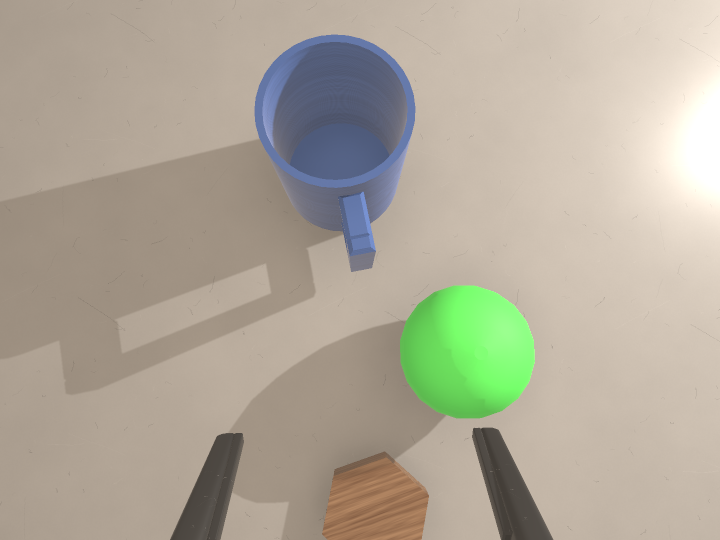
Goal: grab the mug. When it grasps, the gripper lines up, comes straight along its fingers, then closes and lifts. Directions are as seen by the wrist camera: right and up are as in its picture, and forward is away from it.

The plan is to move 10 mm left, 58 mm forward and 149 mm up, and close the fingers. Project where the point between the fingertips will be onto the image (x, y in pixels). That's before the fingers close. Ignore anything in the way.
(335, 30)

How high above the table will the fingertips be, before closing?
105 mm

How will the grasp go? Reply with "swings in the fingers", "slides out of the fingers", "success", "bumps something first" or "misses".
misses

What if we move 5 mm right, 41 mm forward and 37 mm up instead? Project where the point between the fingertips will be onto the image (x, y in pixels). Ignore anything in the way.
(372, 302)

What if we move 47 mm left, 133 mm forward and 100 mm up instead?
(276, 179)

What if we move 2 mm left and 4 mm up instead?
(352, 420)

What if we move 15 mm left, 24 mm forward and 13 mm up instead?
(316, 374)

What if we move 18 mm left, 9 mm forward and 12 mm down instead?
(301, 462)

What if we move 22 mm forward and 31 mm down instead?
(358, 505)

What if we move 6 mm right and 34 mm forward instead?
(373, 404)
